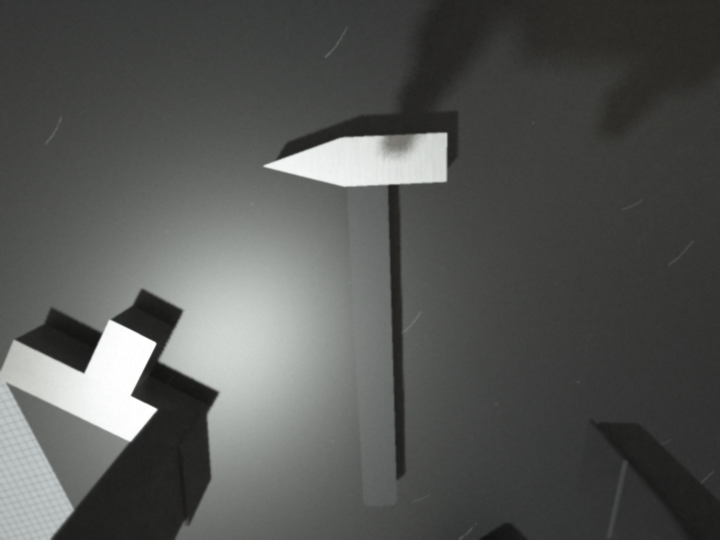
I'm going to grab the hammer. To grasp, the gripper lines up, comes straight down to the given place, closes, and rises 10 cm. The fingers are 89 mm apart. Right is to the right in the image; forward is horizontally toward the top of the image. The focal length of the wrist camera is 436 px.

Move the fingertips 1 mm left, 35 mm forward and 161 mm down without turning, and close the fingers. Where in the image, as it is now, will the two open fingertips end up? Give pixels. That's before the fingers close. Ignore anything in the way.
[297, 212] and [451, 217]

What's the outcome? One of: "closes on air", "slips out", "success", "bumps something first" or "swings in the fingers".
success
